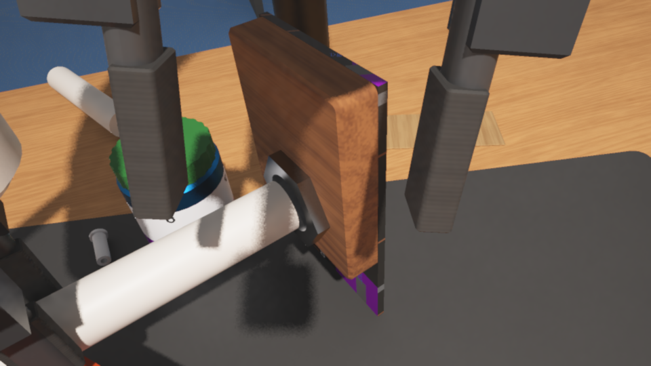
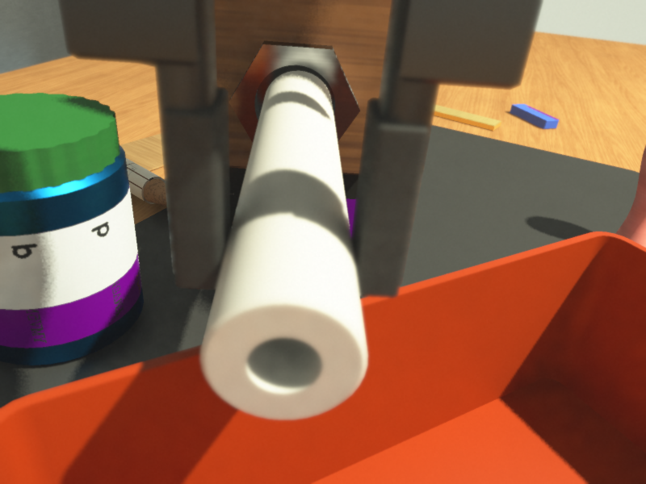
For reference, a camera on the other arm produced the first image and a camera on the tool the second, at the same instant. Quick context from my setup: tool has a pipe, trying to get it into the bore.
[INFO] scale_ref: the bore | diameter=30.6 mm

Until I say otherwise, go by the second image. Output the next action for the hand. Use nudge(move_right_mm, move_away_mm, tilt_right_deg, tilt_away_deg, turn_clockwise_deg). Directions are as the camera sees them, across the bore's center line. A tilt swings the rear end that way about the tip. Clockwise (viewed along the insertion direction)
nudge(-1.1, 1.4, 0, 0, 0)
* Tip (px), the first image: (284, 205)
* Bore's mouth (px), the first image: (288, 203)
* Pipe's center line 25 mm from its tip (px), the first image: (237, 230)
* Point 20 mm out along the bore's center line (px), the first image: (252, 222)
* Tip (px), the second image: (298, 105)
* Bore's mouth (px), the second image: (295, 106)
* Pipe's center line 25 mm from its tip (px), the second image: (296, 127)
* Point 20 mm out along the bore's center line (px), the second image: (293, 123)
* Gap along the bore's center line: 3 mm
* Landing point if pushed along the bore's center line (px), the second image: (298, 103)
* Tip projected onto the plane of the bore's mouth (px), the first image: (289, 202)
